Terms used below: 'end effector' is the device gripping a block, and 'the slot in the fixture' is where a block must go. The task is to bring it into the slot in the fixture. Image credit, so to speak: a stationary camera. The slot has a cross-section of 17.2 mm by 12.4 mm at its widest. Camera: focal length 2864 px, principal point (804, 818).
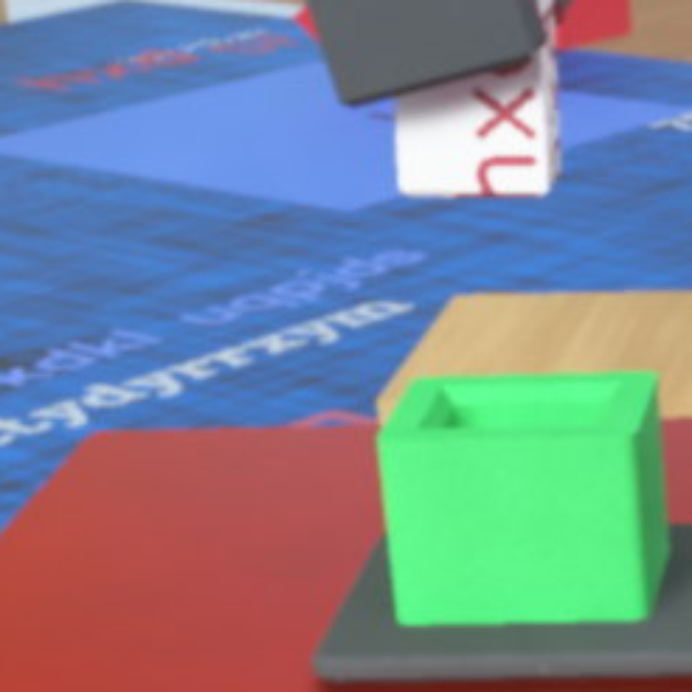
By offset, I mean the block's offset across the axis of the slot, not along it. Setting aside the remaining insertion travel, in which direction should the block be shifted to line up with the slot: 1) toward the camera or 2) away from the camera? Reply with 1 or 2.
2

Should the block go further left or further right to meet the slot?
right

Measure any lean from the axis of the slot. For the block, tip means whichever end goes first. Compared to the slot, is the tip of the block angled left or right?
Left.

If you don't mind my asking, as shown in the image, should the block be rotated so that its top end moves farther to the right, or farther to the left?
Its top end should move 2° farther to the left.
